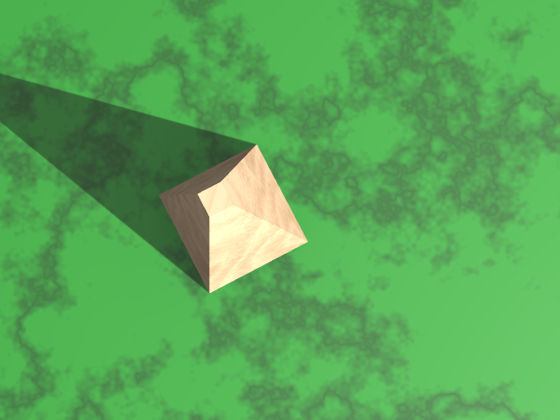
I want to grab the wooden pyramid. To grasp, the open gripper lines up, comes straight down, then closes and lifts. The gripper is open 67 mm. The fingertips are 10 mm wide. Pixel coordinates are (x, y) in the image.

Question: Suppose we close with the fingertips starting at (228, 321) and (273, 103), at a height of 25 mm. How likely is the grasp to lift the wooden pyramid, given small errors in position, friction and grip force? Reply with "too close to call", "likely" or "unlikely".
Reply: too close to call
